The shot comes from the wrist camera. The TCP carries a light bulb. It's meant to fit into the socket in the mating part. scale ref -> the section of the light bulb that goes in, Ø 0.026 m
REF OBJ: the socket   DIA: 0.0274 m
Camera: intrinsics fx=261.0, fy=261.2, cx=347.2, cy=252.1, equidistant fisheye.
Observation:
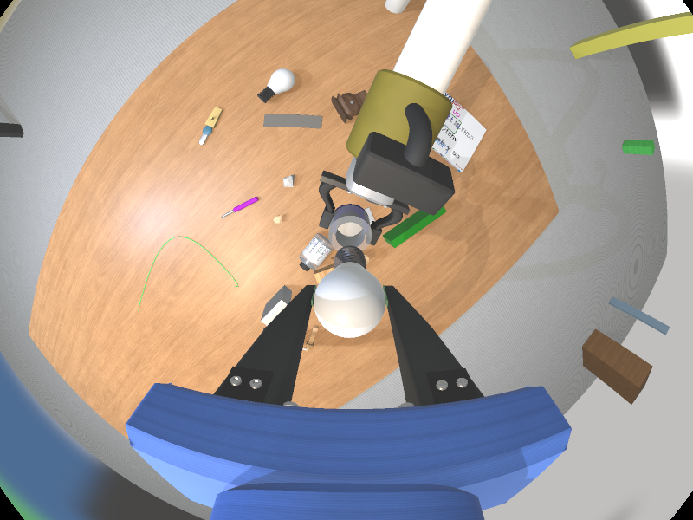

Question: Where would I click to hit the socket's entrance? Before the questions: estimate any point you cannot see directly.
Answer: [350, 235]
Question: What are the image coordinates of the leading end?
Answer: [349, 258]
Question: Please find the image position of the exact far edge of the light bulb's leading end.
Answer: [350, 269]
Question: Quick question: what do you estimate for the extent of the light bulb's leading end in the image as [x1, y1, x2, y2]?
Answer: [336, 246, 363, 269]
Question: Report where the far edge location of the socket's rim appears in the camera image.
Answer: [350, 248]
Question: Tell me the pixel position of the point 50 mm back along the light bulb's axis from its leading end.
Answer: [349, 296]
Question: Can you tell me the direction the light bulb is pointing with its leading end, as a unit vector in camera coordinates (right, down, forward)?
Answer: [0.01, -0.51, 0.86]
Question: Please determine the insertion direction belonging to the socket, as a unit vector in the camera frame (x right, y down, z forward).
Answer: [-0.01, -0.51, 0.86]
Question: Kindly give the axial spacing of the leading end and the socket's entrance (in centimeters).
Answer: 3.0 cm
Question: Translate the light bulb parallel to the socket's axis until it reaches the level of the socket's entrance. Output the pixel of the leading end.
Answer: [349, 241]
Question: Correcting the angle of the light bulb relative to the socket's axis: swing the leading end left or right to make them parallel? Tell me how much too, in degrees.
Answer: Left, 1°
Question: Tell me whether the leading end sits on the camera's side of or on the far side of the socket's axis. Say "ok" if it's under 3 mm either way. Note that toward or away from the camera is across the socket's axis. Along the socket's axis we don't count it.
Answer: Far side
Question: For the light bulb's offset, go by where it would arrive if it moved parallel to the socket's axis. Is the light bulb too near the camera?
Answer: No
